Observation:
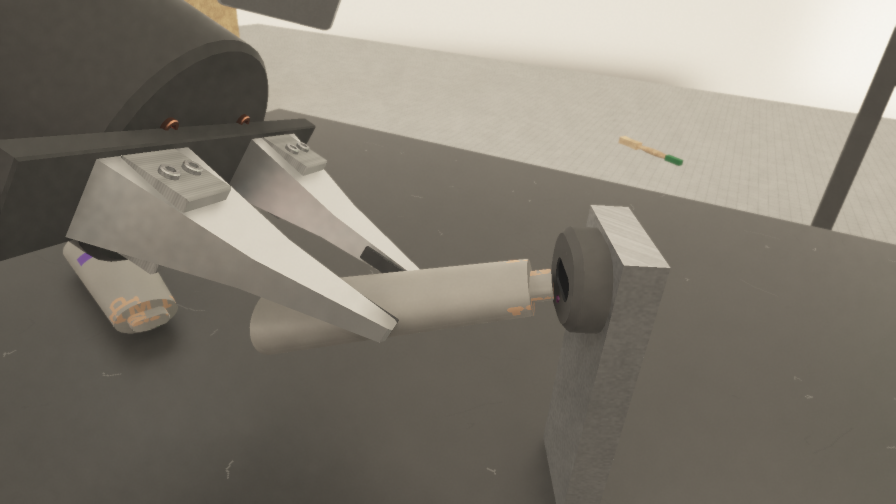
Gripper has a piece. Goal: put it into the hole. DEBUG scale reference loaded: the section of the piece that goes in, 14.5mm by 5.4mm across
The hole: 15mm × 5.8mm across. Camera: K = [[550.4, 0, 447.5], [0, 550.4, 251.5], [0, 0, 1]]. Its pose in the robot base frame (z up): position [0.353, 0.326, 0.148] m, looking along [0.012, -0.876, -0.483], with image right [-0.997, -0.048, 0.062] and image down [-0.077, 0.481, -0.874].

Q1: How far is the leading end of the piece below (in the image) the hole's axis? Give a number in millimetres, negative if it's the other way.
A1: 1.4

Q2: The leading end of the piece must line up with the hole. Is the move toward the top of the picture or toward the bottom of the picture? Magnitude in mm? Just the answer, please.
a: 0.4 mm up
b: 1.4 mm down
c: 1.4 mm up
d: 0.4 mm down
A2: c

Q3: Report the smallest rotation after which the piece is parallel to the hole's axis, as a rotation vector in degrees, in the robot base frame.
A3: [1, -16, 7]

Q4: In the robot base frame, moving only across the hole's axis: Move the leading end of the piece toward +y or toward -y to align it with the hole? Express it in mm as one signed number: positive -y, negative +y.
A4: -2.0

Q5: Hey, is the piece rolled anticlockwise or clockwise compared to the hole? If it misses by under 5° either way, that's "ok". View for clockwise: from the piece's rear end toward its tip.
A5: anticlockwise

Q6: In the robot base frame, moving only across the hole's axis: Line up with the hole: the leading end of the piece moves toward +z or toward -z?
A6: +z

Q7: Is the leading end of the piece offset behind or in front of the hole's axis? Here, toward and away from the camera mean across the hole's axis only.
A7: behind

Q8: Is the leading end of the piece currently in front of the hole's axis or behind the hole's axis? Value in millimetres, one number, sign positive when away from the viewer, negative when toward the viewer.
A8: 3.1

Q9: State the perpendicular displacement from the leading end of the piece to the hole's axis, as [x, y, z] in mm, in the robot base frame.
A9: [-0.1, 2.0, 2.8]

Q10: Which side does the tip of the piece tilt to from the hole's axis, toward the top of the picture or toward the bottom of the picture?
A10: up

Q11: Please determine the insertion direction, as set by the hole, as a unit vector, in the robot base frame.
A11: [-1.00, -0.05, 0.00]

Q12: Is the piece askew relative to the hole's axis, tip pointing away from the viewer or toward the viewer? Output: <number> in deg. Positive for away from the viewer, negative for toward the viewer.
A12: -14.4

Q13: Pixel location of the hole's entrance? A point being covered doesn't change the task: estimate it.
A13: [562, 279]

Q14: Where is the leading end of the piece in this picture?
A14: [552, 283]

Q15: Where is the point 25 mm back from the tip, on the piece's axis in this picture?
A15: [460, 295]

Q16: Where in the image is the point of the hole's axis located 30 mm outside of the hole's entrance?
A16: [446, 272]

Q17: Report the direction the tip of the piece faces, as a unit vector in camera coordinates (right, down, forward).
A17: [0.97, -0.14, -0.21]

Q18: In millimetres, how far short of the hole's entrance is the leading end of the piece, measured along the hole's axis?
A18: 1.7 mm

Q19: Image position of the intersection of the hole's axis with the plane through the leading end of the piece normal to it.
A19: [555, 278]

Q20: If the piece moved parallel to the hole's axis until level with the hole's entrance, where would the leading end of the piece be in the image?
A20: [559, 284]
